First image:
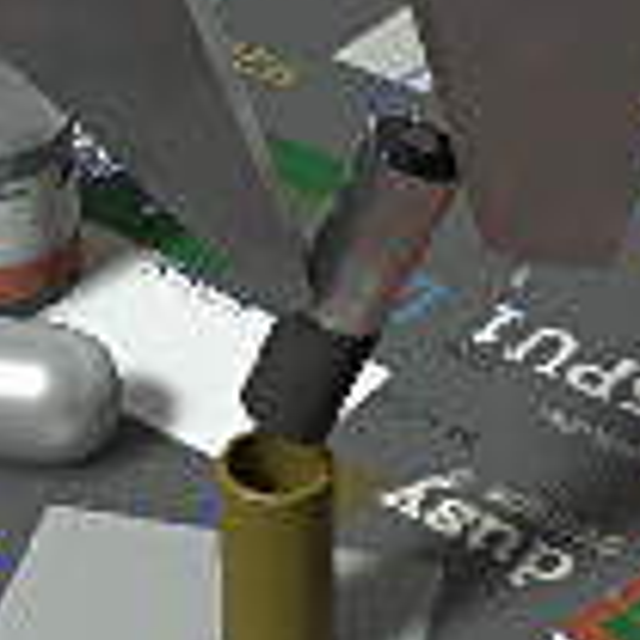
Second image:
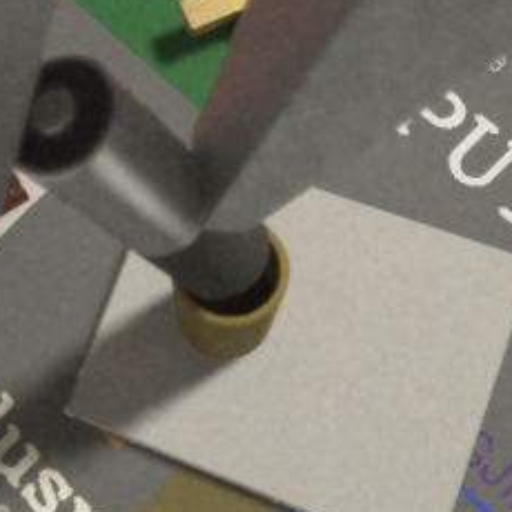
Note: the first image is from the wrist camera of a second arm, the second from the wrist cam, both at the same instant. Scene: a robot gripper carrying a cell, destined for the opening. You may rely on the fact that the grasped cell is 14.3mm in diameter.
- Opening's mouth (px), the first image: (276,460)
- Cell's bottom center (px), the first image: (286,409)
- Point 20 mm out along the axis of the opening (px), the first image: (274,352)
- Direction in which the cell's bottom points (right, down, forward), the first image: [-0.38, 0.73, 0.56]
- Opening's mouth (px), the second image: (229,268)
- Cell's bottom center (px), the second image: (220,250)
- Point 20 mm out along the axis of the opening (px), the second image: (233,238)
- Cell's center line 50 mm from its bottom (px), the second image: (56,114)
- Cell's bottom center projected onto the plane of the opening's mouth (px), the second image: (219,264)
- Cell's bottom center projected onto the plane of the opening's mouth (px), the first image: (286,462)

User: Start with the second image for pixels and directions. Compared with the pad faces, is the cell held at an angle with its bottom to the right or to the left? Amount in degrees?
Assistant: Right, 36°

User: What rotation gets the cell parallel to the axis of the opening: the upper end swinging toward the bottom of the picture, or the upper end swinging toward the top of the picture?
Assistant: Down

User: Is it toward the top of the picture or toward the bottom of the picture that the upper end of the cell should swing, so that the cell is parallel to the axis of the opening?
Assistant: Down

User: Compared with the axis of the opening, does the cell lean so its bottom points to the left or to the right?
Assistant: Right

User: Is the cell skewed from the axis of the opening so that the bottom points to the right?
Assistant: Yes

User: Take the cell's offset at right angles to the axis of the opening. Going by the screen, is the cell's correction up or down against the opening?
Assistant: The correction is down on the screen.
